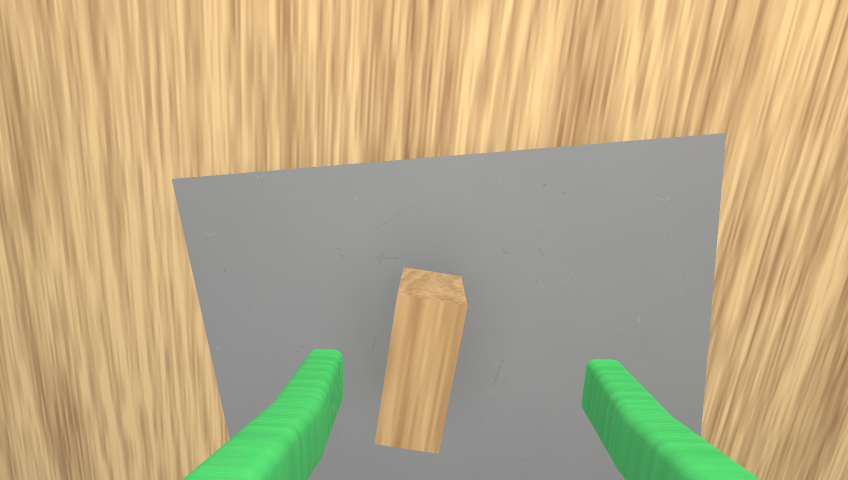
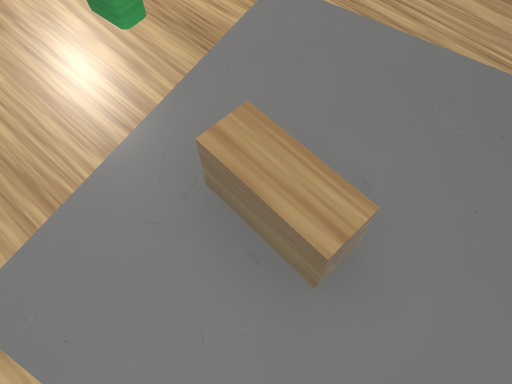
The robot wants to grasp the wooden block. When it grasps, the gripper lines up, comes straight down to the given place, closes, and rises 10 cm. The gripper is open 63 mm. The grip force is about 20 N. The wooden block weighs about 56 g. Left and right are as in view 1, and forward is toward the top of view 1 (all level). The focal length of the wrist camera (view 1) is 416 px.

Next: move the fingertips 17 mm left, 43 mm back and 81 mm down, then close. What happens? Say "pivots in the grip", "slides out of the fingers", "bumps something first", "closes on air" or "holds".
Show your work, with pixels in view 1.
Open fingertips: (346, 363) and (478, 368)
Their height above the table: 29 mm
Way in: clear.
The fingers overlap it by 11 mm from their tips.
Width at the pads: 31 mm
Once gripped, the pads press on it about 5° from head-on.
Weight: about 56 g
Center of mass: (420, 355), 0 mm horizontally from the middle of where it's gripped
The pads can hold that.
Answer: holds

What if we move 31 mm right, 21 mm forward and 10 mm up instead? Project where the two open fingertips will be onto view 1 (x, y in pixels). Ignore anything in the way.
(467, 318) and (747, 328)

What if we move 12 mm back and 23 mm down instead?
(359, 370) and (555, 378)

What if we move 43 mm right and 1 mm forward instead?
(507, 375) and (751, 384)

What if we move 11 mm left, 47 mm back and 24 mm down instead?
(333, 459) and (515, 466)
